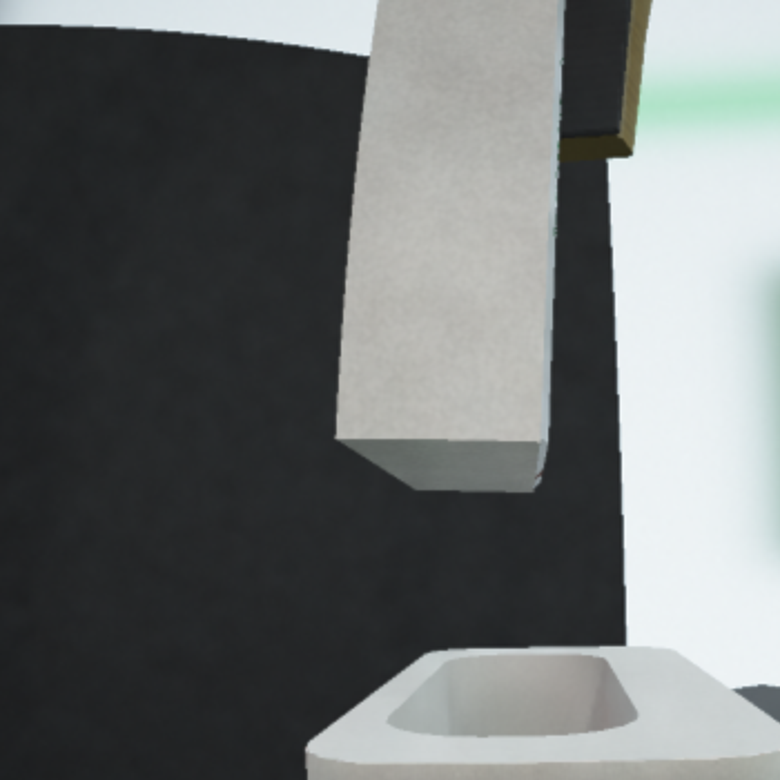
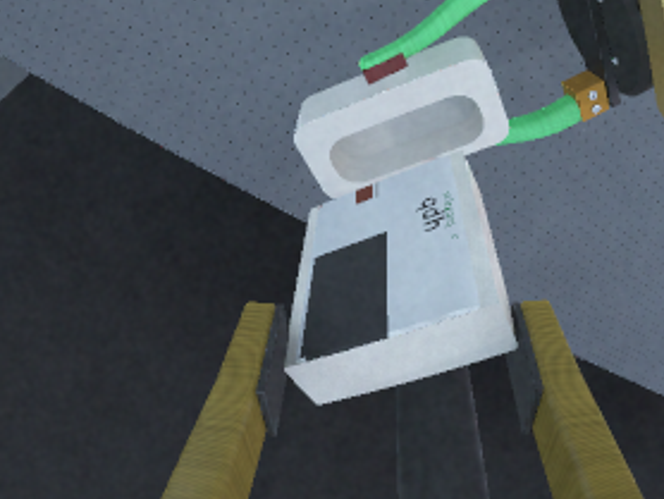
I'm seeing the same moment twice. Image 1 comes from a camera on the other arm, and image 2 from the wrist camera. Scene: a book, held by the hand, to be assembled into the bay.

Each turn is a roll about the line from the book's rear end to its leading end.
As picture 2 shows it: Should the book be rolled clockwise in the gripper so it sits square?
yes
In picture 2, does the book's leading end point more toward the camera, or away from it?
away
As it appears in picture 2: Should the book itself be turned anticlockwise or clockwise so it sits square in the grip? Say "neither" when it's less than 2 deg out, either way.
clockwise
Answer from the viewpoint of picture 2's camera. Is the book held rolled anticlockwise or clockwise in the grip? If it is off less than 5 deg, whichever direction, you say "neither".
anticlockwise
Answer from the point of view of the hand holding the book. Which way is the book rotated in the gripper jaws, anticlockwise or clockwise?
anticlockwise
